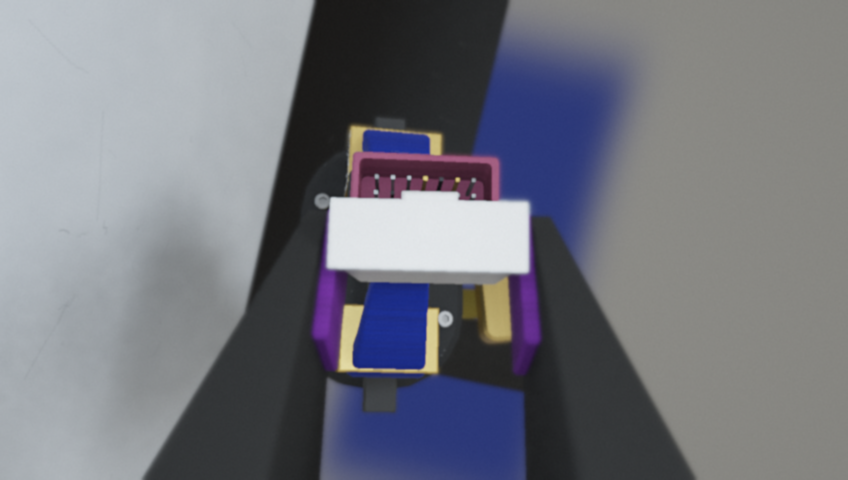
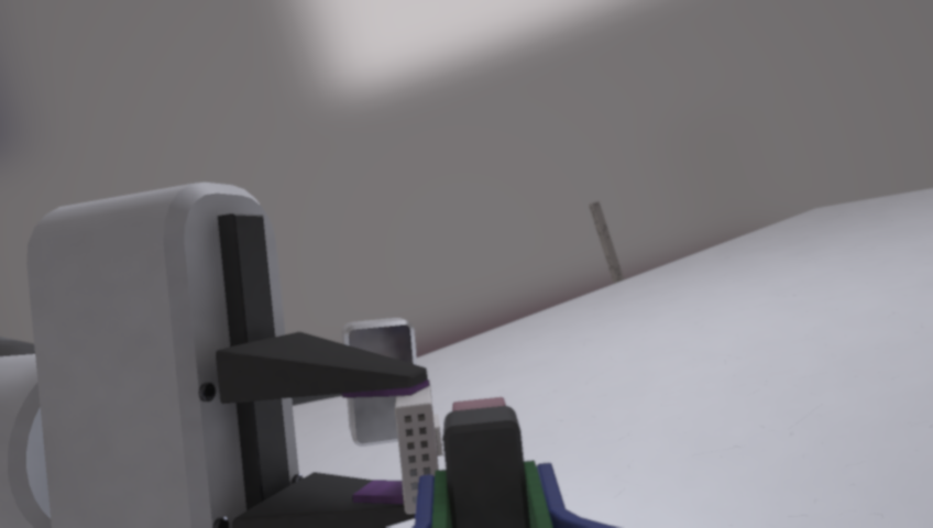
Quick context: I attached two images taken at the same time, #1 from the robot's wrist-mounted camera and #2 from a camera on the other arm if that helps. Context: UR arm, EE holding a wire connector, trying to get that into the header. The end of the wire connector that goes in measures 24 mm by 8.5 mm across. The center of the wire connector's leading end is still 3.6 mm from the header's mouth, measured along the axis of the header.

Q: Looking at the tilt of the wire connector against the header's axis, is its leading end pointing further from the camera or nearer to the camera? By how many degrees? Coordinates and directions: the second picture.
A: nearer, 4°
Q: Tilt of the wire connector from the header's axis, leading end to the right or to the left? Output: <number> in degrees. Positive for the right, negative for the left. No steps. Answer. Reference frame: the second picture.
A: 4
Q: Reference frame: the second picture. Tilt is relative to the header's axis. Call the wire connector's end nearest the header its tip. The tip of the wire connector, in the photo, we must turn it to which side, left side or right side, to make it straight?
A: left
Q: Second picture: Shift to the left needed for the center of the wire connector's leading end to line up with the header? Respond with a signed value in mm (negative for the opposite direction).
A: -14.5
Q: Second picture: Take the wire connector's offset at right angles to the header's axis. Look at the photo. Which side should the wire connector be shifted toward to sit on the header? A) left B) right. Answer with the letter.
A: B
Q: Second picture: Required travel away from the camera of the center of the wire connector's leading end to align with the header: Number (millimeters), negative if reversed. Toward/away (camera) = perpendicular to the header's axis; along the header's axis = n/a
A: -1.5
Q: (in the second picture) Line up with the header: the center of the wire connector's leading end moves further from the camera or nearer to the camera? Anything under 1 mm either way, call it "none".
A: nearer
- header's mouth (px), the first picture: [425, 183]
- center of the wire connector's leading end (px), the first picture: [428, 258]
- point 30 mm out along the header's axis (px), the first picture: [439, 116]
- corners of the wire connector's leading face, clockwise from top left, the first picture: [359, 232], [498, 235], [498, 284], [357, 281]
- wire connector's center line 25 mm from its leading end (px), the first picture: [428, 237]
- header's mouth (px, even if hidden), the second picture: [484, 459]
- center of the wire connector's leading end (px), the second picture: [418, 458]
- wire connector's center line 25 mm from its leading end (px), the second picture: [417, 431]
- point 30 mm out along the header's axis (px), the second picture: [480, 419]
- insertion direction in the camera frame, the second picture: [0.01, 0.04, -1.00]
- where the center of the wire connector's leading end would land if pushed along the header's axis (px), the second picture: [417, 464]
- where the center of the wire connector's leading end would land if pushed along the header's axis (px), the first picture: [426, 262]
